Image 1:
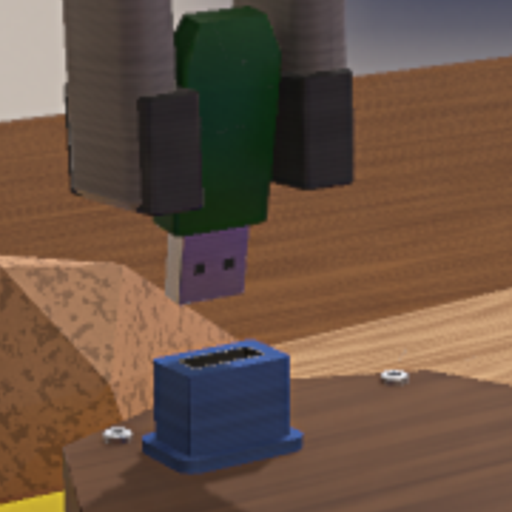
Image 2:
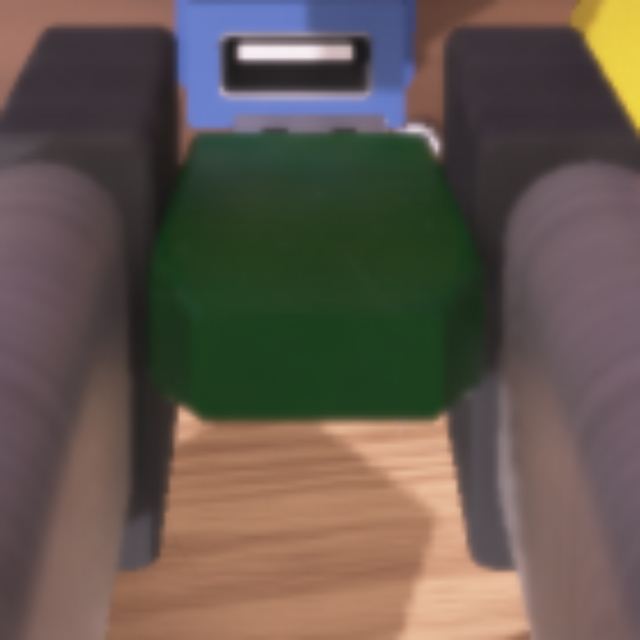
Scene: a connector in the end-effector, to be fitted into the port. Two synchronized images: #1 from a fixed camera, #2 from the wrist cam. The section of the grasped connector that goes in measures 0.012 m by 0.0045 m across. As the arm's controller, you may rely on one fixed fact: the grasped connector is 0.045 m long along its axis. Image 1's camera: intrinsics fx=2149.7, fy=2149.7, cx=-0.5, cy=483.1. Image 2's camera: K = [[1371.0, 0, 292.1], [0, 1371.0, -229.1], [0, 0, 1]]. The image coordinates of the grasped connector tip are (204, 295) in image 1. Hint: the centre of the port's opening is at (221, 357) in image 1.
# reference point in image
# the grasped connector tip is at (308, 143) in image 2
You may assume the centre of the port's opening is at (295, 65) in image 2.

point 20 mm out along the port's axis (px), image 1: (219, 232)
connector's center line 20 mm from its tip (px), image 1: (213, 173)
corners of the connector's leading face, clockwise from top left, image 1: (163, 296), (229, 284), (244, 294), (178, 306)
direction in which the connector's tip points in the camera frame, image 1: [-0.02, 0.88, 0.47]
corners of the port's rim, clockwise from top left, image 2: (222, 36), (369, 36), (368, 93), (222, 93)
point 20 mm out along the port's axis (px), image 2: (296, 158)
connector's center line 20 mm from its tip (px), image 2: (311, 216)
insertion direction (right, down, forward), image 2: [0.00, -0.12, 0.99]
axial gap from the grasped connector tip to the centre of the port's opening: 9.6 mm
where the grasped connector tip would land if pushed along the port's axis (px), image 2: (307, 99)
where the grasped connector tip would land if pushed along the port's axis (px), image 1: (205, 353)
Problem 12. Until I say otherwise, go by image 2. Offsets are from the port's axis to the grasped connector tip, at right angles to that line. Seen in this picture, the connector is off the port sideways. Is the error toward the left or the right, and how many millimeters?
Toward the right, 0.9 mm
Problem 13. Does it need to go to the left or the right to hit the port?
left
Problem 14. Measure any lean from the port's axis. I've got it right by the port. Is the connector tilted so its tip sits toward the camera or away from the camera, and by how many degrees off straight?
Tip away from the camera, 9°
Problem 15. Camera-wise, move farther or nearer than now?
Nearer
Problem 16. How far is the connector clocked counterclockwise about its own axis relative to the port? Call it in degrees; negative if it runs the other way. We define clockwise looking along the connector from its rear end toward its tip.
0
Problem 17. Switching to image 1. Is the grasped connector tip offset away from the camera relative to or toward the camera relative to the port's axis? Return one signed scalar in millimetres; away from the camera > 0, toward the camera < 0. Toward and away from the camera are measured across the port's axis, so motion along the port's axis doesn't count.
2.1
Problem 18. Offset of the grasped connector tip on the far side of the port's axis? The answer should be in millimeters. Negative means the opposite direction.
2.1
